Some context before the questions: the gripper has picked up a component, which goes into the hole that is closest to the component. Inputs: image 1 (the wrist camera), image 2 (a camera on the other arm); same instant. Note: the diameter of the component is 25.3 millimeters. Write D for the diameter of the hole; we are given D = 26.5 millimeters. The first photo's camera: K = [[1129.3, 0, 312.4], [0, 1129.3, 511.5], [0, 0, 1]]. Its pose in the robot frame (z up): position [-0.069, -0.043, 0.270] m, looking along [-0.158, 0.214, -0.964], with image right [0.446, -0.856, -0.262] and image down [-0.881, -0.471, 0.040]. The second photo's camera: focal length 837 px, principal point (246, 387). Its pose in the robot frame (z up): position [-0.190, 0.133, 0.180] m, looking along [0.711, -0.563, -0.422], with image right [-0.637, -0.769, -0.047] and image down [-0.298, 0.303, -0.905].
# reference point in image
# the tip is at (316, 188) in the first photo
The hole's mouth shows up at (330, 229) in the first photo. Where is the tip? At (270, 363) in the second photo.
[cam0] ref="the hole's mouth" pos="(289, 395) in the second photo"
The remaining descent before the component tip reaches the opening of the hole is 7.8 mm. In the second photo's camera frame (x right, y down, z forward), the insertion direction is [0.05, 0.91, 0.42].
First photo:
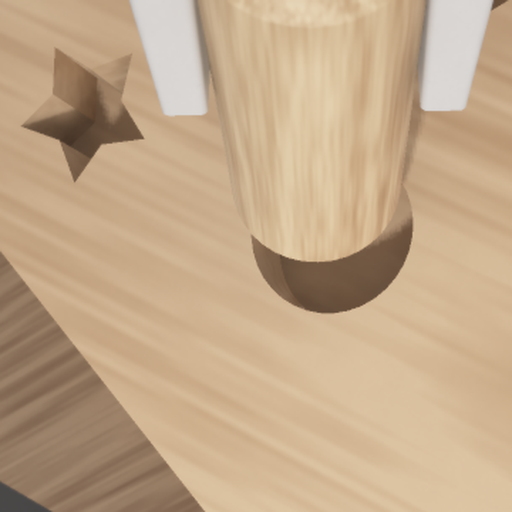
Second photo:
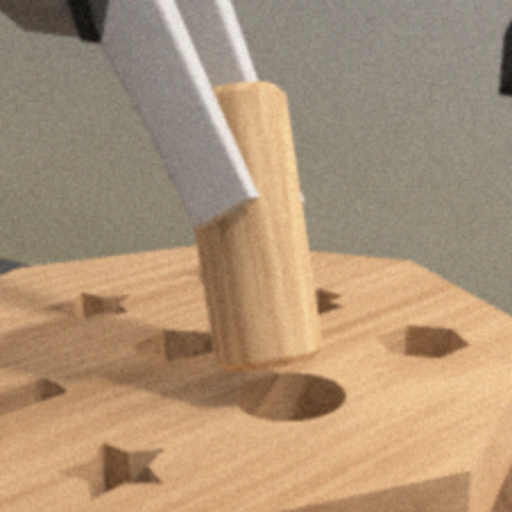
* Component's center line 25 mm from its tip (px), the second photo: (253, 257)
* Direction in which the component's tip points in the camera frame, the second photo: [0.15, 0.98, 0.12]
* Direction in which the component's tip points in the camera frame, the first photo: [0.01, 0.18, 0.98]
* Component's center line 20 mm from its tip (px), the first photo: (314, 119)

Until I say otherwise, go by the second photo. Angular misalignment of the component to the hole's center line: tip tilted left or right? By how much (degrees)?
7° right
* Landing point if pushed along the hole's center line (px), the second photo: (271, 393)

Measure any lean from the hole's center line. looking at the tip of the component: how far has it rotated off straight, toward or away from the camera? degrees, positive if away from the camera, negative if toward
-18°

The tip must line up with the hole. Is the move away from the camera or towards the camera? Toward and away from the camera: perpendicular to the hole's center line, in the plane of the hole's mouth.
Towards

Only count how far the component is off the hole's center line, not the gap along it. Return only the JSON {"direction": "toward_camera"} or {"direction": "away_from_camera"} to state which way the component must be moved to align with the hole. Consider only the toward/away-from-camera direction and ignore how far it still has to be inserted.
{"direction": "toward_camera"}
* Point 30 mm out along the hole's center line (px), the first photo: (274, 183)
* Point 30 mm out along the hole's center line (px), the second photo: (286, 273)
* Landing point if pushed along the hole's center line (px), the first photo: (329, 200)
